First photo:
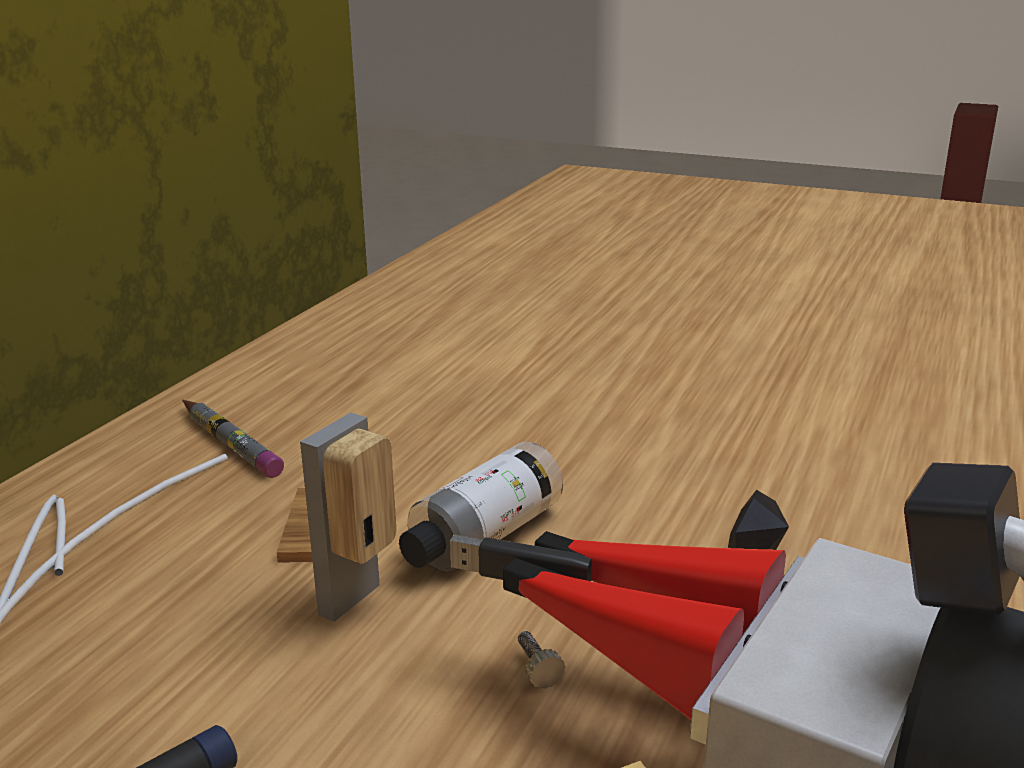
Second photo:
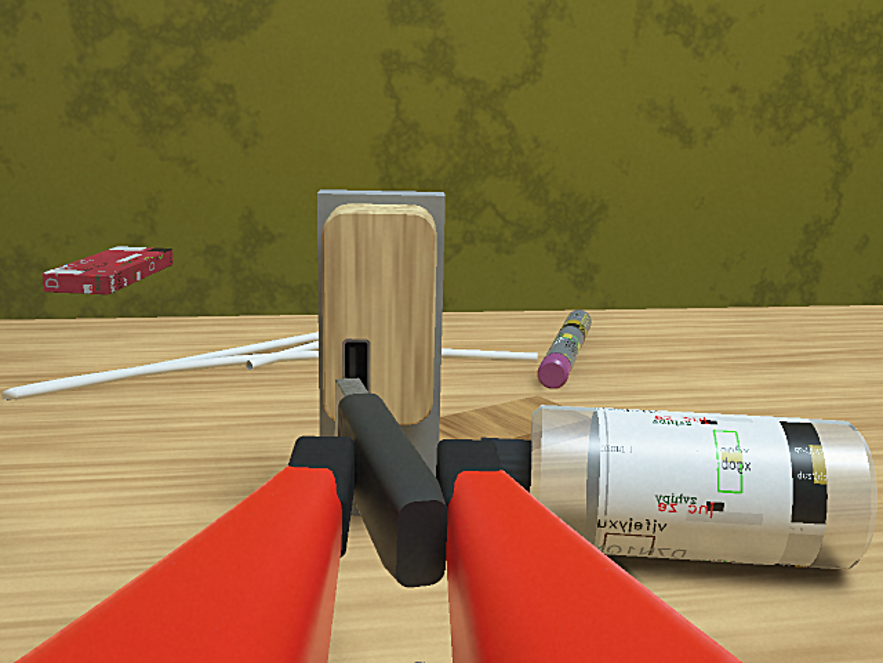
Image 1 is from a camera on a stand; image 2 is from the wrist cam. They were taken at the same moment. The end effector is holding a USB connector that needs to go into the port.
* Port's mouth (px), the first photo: [368, 530]
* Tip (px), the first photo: [452, 550]
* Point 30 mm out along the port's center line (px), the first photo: [429, 553]
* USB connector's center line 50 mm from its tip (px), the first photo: [581, 574]
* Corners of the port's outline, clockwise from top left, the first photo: [363, 520], [371, 514], [373, 541], [365, 547]
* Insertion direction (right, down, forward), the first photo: [-0.85, -0.22, 0.49]
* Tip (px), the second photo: [347, 409]
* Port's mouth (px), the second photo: [356, 368]
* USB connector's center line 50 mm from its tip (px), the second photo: [416, 533]
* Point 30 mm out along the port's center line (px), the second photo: [348, 412]
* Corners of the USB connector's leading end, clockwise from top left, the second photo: [335, 378], [359, 377], [358, 439], [334, 440]
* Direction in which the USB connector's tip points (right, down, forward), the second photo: [-0.28, -0.25, 0.93]
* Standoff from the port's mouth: 40 mm
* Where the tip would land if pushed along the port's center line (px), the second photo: [358, 350]
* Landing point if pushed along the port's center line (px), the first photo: [368, 520]
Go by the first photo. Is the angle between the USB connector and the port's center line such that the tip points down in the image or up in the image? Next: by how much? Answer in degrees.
Down, 9°
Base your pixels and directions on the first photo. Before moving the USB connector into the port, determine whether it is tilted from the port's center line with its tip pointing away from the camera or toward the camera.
Toward
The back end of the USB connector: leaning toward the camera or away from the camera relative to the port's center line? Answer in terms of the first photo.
Away
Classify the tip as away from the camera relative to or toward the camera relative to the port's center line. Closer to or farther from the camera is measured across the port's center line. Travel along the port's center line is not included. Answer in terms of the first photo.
Toward
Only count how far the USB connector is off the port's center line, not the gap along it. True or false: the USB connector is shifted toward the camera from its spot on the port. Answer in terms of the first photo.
True
